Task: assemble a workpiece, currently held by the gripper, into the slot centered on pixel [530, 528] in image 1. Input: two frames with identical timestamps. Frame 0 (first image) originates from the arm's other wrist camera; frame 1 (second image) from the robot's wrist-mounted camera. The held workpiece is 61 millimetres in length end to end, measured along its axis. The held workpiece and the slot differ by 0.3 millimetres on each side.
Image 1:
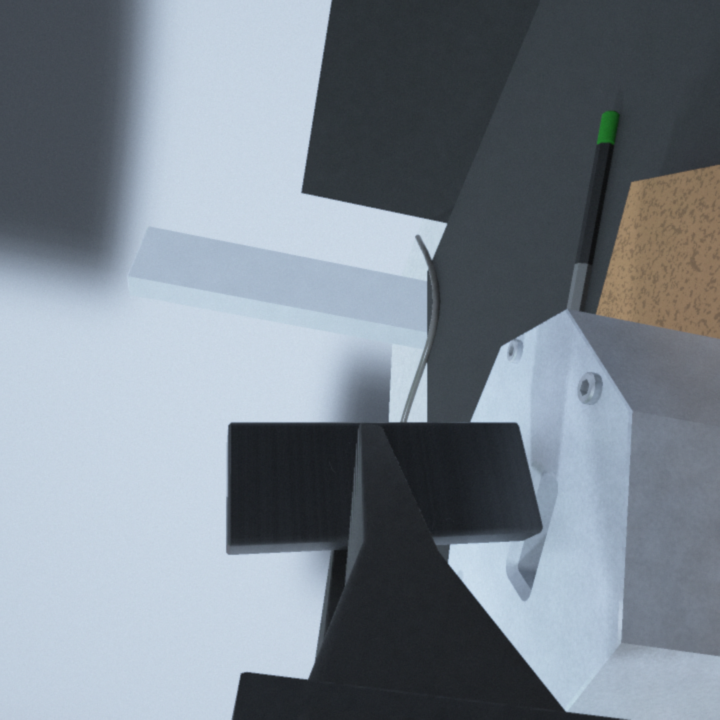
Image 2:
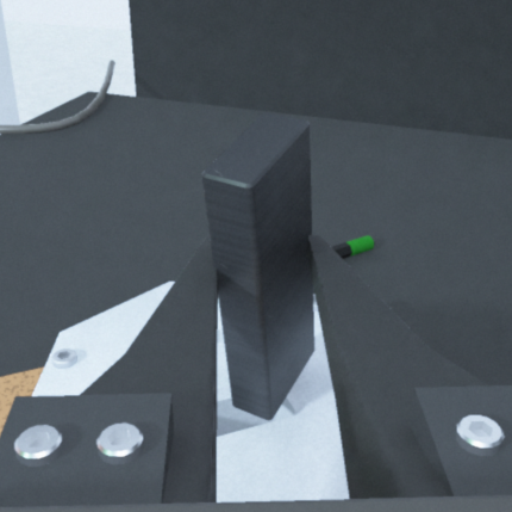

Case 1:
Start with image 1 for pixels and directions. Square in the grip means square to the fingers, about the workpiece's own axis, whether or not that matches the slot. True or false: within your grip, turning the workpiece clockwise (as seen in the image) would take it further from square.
True
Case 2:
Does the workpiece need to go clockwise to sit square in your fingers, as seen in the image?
No
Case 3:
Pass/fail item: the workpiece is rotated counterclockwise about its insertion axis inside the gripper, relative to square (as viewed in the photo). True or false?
False
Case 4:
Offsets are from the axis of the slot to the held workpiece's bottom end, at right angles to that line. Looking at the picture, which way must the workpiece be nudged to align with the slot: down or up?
Down
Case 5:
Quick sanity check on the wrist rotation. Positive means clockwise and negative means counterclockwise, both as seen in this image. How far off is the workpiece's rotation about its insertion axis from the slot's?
-40°
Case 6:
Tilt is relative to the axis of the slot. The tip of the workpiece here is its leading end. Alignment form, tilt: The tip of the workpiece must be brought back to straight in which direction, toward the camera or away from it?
The tip must be brought back 5° toward the camera.
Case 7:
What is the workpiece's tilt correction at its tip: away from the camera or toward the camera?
The tip needs 5° toward the camera.
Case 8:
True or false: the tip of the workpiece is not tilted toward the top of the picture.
False
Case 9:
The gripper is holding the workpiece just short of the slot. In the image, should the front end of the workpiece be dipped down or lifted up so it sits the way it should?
down
